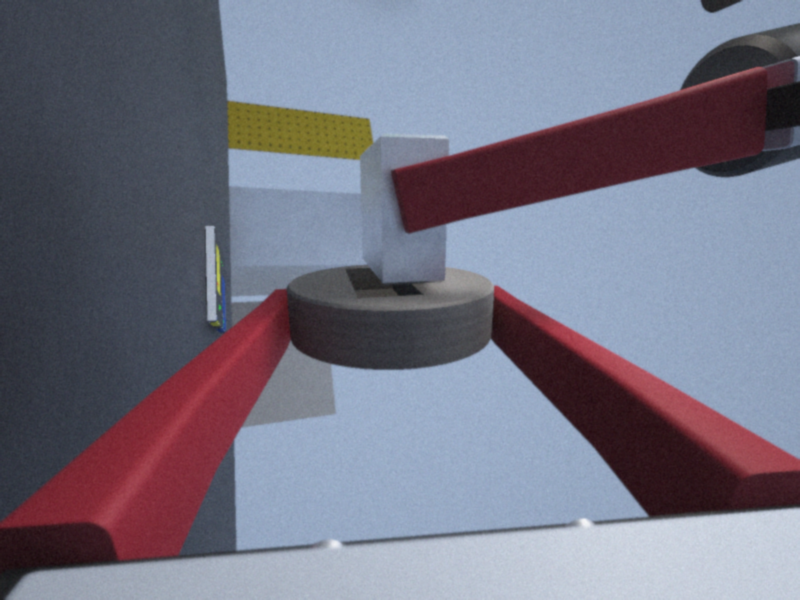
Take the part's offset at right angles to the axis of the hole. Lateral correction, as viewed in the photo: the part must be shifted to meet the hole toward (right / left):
Left
